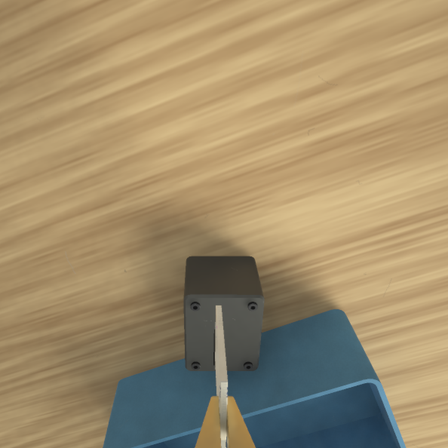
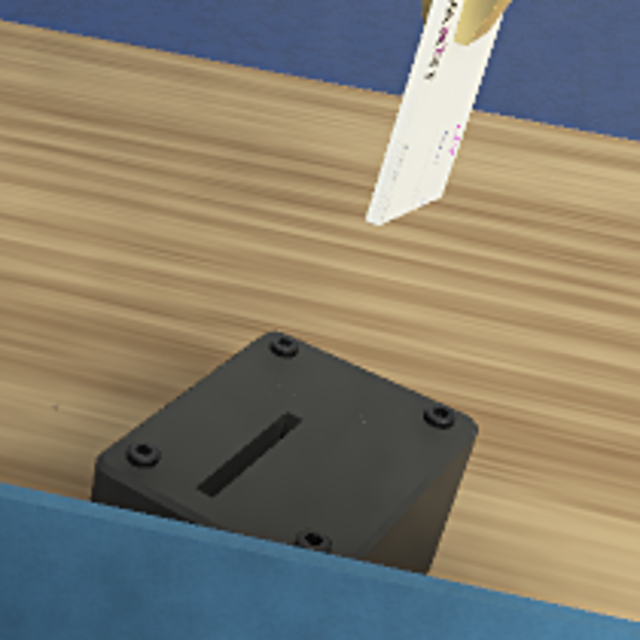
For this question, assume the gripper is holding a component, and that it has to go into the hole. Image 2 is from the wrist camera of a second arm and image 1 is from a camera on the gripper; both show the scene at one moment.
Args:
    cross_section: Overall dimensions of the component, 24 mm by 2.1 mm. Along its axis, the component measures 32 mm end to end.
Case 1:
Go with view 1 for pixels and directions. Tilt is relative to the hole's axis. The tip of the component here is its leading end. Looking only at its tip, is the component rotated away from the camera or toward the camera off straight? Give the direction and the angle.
Away from the camera, 8°

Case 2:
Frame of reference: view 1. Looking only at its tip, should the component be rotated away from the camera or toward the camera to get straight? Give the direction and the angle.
Toward the camera, 8°

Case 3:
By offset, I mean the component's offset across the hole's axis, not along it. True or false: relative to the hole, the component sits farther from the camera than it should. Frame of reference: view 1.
False

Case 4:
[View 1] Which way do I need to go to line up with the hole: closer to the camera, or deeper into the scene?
Deeper into the scene.

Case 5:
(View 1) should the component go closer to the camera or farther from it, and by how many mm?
farther from the camera, 38.2 mm
